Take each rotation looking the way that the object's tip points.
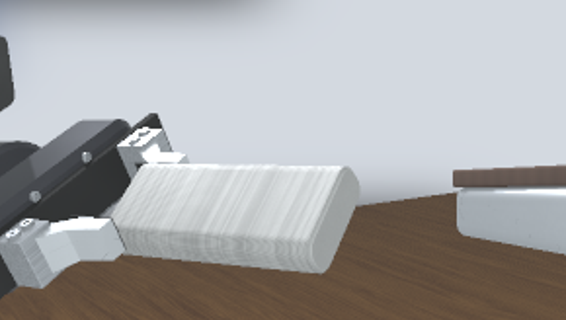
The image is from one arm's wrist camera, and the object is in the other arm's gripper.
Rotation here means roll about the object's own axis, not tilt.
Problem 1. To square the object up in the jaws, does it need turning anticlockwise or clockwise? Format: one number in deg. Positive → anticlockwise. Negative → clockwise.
18.8
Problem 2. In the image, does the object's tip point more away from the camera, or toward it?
toward
